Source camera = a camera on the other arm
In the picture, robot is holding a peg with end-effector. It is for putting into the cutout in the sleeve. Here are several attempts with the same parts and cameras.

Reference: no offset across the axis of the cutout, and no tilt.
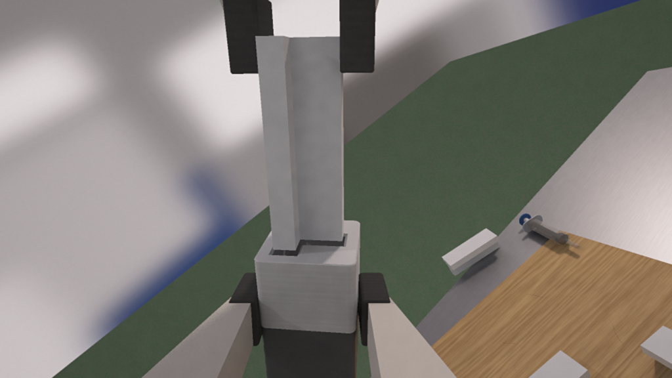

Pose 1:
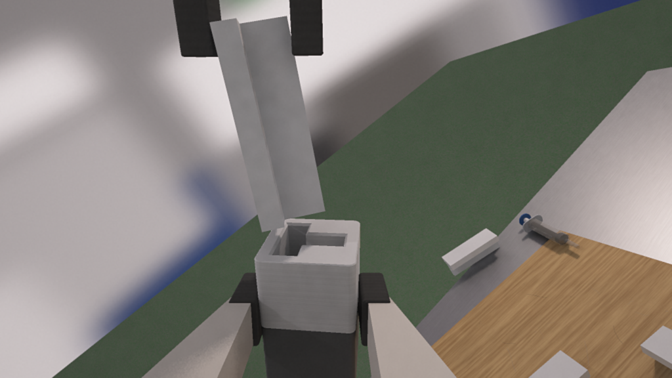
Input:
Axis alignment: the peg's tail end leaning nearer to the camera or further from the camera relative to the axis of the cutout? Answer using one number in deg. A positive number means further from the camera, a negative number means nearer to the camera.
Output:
+5
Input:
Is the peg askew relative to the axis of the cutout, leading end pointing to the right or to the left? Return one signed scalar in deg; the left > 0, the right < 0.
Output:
-9
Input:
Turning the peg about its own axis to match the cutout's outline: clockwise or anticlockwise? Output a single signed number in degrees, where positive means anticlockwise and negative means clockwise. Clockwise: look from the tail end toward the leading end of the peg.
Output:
-14
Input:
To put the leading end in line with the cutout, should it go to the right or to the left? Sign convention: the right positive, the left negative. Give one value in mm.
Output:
+7.0
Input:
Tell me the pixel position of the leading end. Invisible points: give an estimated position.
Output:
[294, 214]
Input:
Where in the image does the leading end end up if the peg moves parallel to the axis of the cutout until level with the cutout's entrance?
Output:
[295, 232]

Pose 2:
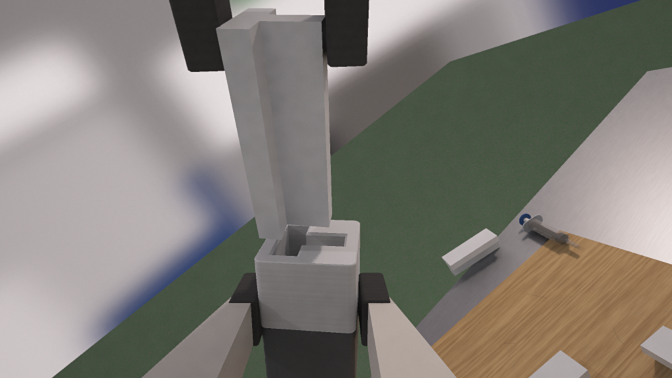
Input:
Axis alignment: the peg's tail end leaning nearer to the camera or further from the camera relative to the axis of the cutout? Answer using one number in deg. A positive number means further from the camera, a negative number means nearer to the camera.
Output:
-17
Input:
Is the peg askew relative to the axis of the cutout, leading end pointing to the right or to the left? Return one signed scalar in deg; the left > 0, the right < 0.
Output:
-2
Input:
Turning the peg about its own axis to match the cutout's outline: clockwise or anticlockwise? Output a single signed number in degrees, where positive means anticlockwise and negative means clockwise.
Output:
+2
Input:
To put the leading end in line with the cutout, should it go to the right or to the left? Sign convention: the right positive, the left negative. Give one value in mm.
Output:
+4.9
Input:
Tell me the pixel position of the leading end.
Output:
[299, 218]
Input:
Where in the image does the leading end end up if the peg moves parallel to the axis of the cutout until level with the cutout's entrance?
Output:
[300, 237]

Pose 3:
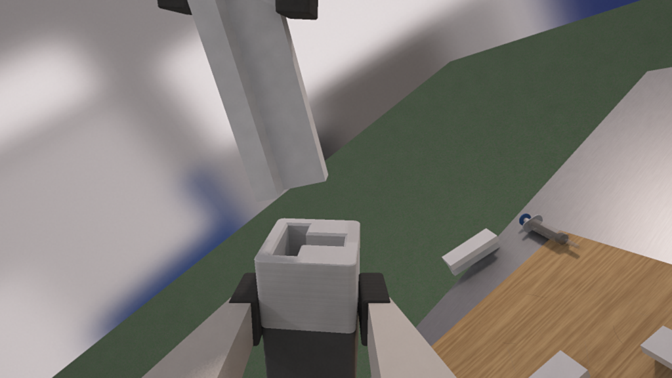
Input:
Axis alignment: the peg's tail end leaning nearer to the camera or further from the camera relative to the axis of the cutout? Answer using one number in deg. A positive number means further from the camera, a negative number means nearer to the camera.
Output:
+3
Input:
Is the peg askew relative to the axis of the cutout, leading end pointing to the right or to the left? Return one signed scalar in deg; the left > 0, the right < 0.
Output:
-13
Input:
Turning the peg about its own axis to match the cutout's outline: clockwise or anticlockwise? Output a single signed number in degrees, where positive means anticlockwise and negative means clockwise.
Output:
0
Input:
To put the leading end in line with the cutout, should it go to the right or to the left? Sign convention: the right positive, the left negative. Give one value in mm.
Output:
+5.5
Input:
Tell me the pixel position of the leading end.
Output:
[296, 184]
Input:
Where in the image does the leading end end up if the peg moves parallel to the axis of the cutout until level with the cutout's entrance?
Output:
[298, 234]

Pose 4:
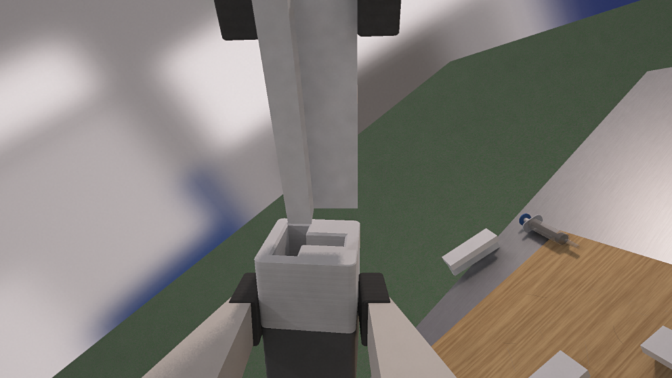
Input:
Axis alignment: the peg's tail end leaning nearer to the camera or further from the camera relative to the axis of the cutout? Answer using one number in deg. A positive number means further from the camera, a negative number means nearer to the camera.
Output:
-17
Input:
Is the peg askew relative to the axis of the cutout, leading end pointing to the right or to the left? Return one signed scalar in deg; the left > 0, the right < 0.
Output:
-3
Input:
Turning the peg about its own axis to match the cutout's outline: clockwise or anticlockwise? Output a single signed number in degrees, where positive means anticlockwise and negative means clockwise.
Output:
-3
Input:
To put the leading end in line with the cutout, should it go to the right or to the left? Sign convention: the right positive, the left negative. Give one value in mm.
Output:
-5.9
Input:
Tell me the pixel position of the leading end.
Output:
[325, 201]
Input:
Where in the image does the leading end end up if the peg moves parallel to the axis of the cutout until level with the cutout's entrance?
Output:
[326, 238]

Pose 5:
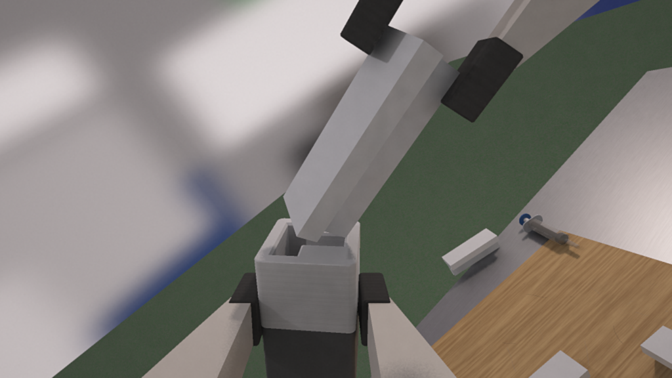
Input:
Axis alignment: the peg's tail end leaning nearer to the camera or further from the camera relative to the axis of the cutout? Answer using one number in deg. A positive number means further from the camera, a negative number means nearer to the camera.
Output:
-6
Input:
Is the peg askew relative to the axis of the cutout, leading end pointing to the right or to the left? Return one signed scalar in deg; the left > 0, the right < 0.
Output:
+31
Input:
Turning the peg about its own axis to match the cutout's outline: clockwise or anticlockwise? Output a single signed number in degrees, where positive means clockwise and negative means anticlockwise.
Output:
+27
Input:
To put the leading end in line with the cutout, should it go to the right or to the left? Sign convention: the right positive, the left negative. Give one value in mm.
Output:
-2.4
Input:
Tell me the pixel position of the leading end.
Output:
[317, 223]
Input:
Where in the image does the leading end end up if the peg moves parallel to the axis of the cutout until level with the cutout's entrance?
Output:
[317, 240]

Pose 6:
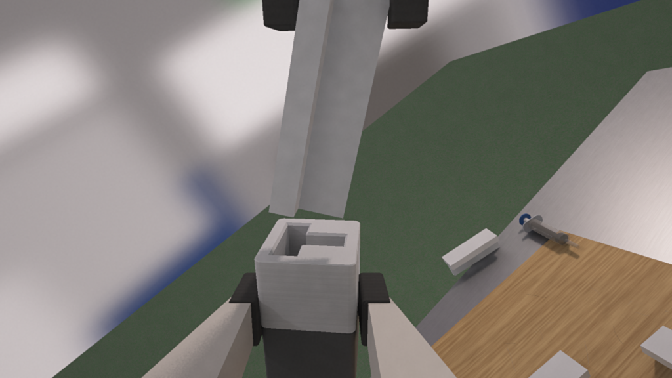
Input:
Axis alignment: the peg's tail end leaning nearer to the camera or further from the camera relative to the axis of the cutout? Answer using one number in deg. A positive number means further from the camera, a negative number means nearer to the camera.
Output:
0
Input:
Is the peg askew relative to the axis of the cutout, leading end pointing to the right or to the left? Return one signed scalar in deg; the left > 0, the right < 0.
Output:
+12
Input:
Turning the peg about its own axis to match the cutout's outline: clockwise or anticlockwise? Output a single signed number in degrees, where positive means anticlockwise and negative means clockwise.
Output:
0
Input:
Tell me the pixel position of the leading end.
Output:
[310, 207]
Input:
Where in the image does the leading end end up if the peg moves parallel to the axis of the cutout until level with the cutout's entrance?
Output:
[312, 246]
